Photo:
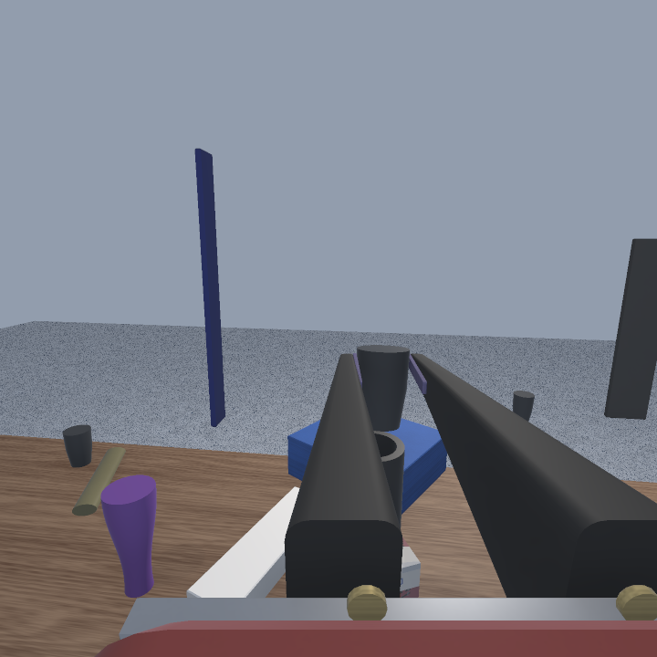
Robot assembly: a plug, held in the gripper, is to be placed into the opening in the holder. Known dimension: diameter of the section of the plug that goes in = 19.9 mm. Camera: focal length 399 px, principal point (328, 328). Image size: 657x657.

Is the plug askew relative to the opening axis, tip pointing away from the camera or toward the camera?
toward

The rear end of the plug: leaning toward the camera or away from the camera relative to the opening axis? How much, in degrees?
7° away

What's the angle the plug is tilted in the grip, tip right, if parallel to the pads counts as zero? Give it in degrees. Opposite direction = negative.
-1

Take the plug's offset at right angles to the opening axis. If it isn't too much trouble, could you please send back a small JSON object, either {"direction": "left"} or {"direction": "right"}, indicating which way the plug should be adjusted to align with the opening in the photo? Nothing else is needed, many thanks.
{"direction": "left"}

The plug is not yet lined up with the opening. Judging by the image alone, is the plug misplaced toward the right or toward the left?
Toward the right

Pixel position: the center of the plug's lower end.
(380, 425)

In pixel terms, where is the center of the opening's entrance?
(371, 444)

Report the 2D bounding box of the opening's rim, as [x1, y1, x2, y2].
[347, 433, 396, 457]

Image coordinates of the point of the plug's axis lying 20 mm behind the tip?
(382, 376)

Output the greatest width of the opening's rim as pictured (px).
49

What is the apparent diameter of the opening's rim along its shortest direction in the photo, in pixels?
24

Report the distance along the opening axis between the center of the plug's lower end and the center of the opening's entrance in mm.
11 mm

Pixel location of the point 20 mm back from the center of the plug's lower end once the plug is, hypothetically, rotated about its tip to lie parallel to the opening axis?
(382, 378)

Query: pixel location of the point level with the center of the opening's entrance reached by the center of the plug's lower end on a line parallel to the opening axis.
(379, 448)
